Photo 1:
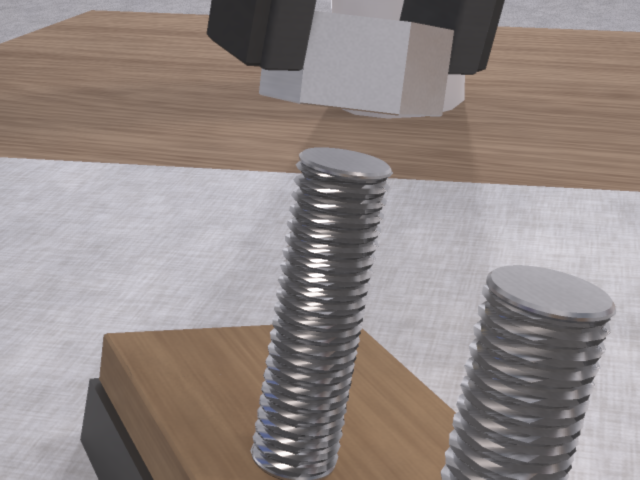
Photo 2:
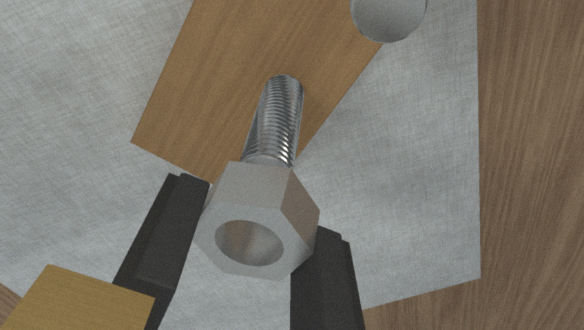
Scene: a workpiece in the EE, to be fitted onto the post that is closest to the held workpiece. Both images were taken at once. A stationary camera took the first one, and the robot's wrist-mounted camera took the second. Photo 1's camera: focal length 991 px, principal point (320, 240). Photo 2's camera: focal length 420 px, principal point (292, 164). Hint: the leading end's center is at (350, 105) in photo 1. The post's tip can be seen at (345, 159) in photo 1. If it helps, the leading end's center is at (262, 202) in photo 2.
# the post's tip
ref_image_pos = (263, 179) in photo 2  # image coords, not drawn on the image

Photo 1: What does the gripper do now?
Tilt the workpiece's rear end 3° right and 8° closer to the camera, pivoting on its leading end. Shift the workpiece 1 mm right and 1 mm farther from the camera. Then push it straight on.

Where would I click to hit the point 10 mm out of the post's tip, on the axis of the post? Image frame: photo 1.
(354, 112)

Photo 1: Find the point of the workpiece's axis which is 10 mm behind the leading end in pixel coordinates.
(356, 55)

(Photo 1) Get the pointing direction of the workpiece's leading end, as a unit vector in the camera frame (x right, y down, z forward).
[-0.12, 0.98, 0.19]

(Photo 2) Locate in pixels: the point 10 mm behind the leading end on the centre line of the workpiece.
(254, 226)

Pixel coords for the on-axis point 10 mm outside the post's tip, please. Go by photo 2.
(259, 198)

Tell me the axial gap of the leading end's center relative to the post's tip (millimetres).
11

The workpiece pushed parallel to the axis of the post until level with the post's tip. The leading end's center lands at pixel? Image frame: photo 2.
(266, 181)

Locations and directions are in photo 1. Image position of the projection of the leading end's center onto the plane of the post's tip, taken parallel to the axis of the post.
(340, 159)

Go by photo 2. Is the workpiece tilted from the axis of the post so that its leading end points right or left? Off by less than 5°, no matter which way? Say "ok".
ok

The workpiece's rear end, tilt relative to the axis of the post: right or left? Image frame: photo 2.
Left
